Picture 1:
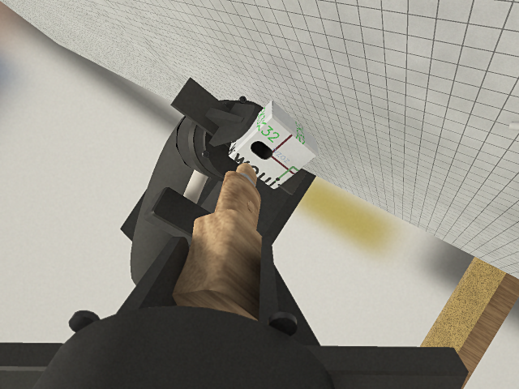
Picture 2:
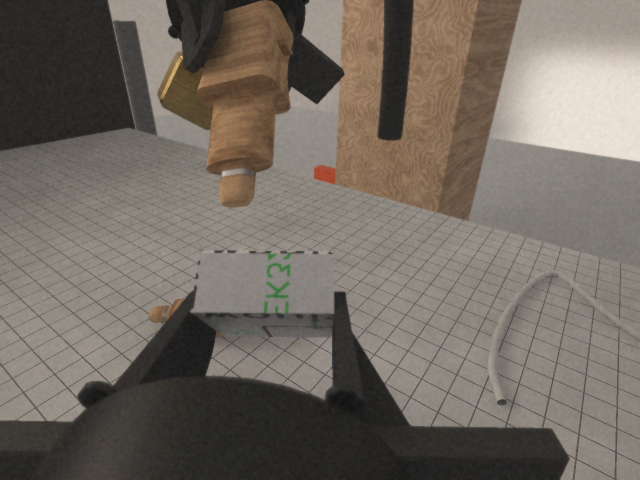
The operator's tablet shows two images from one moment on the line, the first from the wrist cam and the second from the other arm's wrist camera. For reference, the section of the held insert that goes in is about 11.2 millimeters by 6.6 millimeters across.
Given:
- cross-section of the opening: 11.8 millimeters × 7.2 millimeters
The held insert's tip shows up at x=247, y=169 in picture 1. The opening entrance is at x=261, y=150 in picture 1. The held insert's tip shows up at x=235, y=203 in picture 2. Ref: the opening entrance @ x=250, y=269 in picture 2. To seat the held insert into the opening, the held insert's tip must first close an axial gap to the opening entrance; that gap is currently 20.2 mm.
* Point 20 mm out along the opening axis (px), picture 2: x=256, y=207
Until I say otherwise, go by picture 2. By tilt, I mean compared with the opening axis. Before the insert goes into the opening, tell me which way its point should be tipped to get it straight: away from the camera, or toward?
Toward
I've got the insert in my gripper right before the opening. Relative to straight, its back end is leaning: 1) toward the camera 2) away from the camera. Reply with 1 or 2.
1
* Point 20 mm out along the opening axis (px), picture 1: x=260, y=174
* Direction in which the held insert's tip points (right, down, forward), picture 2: [-0.02, 0.96, -0.28]
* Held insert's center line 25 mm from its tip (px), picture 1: x=238, y=212
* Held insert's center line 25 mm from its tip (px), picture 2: x=241, y=131
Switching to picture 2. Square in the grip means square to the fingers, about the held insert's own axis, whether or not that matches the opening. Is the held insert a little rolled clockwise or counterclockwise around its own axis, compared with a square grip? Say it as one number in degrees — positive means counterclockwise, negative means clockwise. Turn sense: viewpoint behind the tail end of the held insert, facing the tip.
29
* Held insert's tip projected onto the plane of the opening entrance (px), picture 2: x=228, y=266
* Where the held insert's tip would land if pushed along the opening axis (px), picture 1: x=250, y=145
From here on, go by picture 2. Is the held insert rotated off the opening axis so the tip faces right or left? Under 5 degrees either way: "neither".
neither
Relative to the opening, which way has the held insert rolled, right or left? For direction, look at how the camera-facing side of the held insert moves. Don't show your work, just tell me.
Left
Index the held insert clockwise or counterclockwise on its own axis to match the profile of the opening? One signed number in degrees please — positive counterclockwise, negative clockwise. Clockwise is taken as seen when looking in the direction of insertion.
18
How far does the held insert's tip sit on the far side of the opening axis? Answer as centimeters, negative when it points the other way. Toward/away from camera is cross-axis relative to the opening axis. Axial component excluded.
-0.04
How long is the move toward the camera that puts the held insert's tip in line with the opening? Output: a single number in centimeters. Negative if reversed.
-0.04
